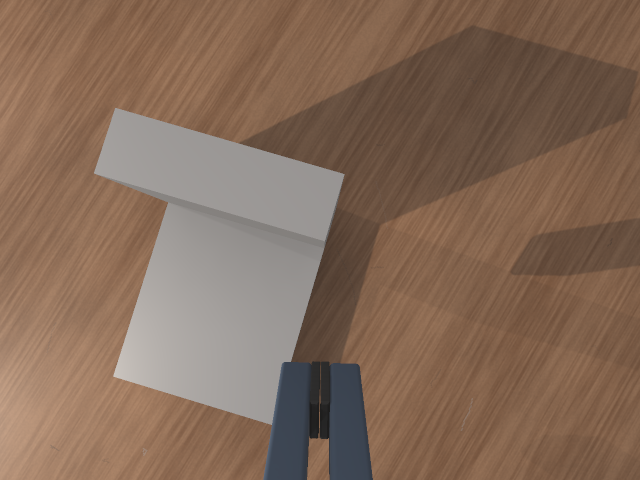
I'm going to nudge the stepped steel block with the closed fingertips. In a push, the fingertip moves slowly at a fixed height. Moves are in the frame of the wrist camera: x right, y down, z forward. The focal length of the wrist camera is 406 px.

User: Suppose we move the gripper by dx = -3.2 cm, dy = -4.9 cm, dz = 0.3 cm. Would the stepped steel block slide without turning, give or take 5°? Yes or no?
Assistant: No
